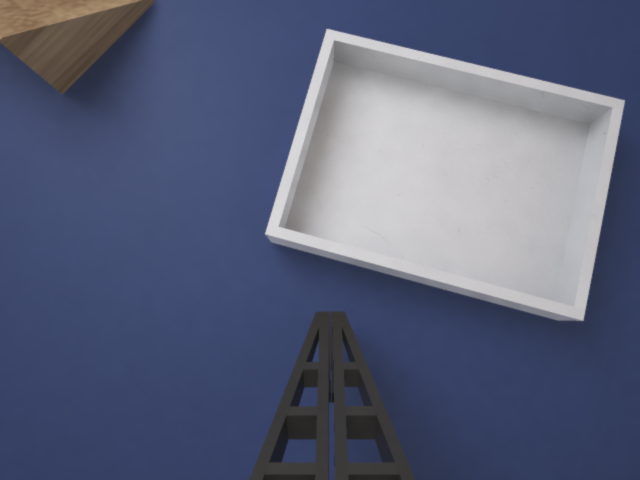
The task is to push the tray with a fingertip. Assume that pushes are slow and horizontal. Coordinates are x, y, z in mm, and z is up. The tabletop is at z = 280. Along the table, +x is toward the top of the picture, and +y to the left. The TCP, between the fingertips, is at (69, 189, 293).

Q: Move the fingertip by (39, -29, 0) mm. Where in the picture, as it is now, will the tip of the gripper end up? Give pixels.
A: (406, 212)

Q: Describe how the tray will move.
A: It slides along with almost no turn.

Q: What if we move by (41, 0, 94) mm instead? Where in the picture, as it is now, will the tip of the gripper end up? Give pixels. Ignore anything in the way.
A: (328, 92)

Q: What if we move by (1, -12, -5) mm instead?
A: (363, 314)

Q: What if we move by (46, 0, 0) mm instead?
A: (330, 196)

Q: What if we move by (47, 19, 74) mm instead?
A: (247, 111)
